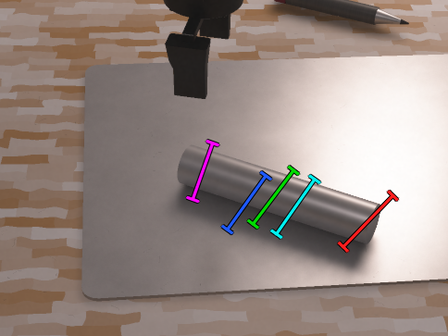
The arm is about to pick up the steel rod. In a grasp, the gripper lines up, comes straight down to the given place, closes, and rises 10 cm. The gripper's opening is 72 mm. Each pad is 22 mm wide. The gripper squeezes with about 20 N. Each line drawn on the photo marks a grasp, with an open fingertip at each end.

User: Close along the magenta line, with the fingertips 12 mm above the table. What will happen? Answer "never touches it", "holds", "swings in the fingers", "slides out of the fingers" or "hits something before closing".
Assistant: swings in the fingers
